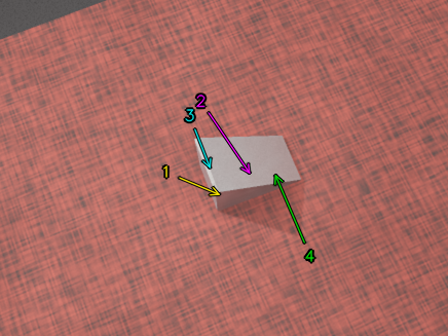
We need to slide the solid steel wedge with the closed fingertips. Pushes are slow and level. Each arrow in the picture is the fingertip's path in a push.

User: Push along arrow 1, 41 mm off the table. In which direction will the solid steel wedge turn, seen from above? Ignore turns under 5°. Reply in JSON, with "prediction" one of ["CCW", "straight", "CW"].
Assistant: {"prediction": "CCW"}
